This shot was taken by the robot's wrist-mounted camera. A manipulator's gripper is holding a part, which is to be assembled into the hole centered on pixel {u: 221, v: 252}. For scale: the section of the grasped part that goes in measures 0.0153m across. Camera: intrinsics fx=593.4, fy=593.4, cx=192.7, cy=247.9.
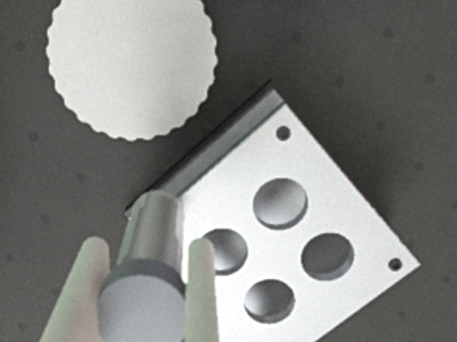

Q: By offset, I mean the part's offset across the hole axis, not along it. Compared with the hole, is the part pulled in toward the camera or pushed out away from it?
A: Pulled in
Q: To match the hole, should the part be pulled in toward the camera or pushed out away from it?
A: Pushed out
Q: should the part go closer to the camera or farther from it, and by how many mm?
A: farther from the camera, 11.9 mm
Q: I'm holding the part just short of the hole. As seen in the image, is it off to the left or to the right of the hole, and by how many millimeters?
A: To the left, 18.3 mm
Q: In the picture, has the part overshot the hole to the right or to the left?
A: It has overshot to the left.
